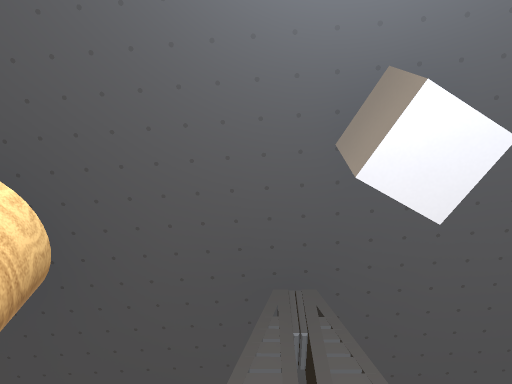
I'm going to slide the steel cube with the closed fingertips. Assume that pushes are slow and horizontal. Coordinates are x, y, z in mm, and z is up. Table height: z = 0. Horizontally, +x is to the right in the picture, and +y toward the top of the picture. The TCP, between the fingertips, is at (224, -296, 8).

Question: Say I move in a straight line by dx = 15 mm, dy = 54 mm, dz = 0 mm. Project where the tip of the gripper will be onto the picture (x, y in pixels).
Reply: (362, 141)

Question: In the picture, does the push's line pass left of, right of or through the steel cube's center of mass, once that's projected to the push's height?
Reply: Left of it

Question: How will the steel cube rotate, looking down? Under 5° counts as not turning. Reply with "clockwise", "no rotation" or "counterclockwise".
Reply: clockwise
